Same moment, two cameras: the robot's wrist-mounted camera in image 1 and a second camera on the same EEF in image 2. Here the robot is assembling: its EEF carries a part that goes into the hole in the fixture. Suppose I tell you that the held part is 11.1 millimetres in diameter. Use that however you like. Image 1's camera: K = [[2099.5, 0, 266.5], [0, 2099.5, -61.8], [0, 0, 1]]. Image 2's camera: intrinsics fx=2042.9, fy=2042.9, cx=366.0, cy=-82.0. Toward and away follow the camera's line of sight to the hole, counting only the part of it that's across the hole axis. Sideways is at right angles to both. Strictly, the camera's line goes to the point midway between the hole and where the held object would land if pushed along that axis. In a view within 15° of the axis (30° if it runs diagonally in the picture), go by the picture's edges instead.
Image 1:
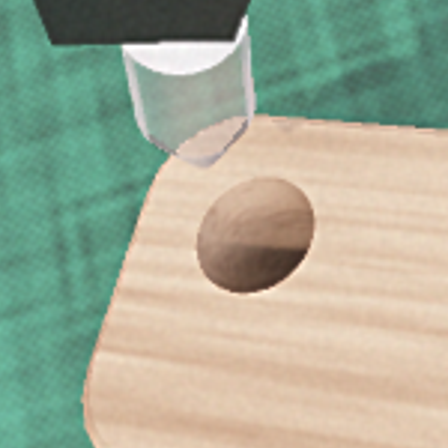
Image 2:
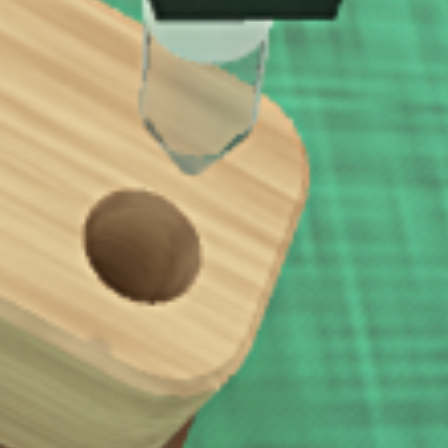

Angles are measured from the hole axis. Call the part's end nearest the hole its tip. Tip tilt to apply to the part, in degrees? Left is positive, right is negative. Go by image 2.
+17°
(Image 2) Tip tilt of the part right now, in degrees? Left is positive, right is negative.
-17°
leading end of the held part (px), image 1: (202, 156)
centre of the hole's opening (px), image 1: (255, 234)
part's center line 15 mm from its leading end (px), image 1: (190, 75)
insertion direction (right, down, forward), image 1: [0.37, 0.54, 0.75]
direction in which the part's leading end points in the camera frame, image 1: [0.05, 0.57, 0.82]
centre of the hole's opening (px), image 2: (143, 245)
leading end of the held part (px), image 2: (192, 163)
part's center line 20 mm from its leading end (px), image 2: (205, 41)
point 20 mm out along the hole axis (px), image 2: (219, 152)
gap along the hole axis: 17 mm
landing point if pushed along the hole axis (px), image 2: (129, 241)
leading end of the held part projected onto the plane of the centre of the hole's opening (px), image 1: (268, 233)
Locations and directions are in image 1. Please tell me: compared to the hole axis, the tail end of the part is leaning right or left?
right
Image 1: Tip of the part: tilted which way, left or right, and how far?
15° to the left
